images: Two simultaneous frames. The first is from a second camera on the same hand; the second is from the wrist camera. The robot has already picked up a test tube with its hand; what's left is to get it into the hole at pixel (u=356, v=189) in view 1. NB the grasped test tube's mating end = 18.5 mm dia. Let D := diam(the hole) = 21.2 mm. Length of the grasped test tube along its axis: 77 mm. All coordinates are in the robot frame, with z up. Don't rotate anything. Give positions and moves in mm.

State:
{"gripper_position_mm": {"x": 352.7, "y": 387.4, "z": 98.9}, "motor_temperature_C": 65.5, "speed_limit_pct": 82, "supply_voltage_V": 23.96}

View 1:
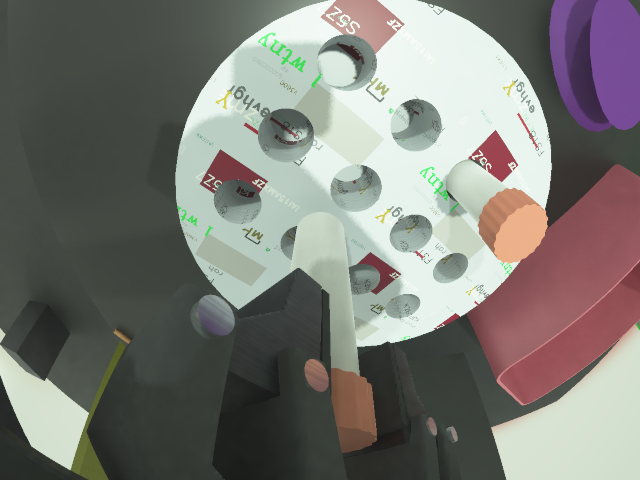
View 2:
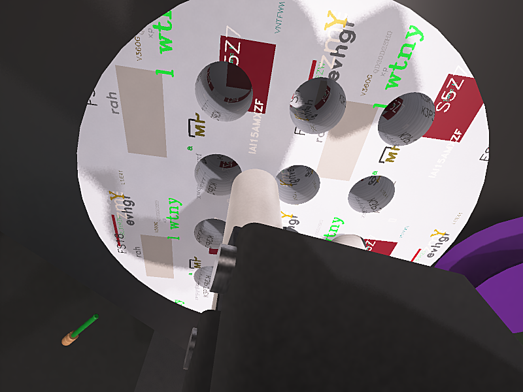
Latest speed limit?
82%
